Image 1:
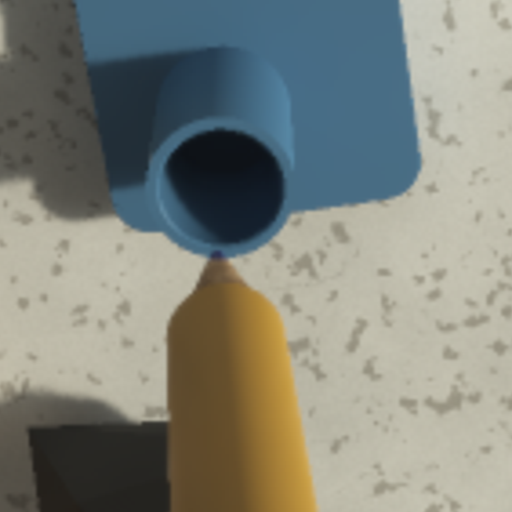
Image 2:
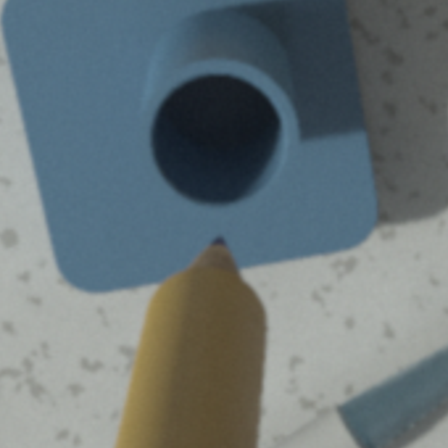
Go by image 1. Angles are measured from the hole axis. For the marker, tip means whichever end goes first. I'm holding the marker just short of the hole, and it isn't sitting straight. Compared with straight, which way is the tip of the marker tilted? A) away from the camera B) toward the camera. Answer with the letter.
A
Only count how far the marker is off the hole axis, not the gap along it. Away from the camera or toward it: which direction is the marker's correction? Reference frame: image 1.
Away from the camera.
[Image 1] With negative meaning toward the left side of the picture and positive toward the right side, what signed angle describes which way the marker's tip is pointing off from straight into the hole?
-3°
